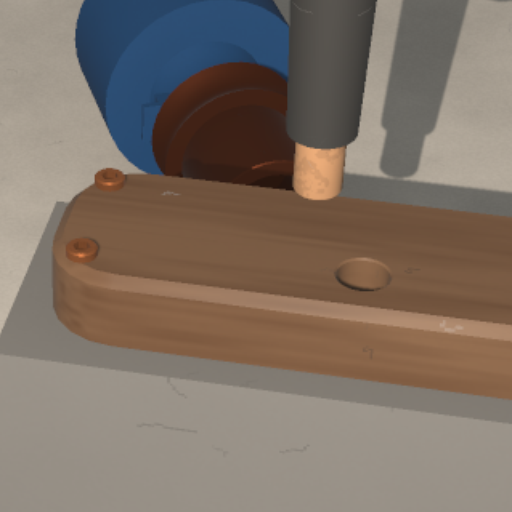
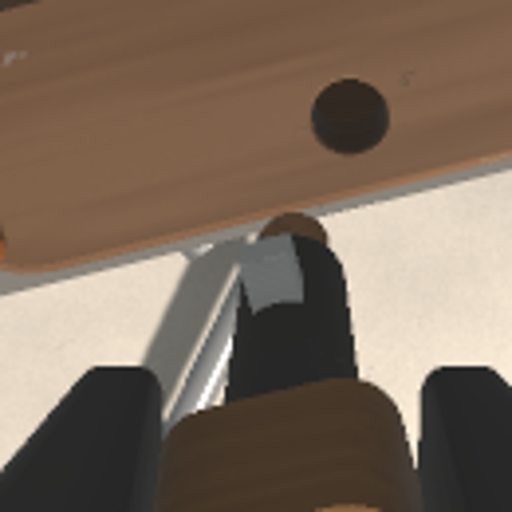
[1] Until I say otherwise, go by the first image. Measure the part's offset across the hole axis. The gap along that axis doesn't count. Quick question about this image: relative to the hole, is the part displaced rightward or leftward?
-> It's displaced leftward.

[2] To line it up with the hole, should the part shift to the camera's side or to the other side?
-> the other side

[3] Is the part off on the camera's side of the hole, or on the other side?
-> the camera's side

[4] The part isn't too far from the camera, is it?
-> No, it isn't.
